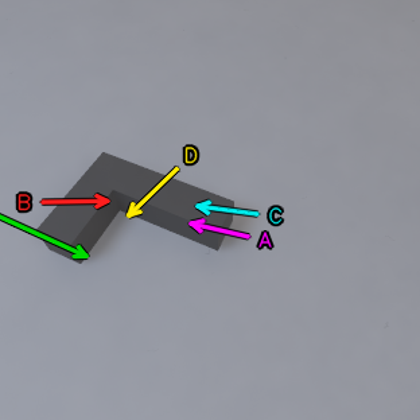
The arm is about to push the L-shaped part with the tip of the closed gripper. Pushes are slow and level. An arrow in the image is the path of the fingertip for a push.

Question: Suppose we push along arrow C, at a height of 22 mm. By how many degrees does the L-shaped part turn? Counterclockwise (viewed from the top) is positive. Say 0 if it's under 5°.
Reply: 0
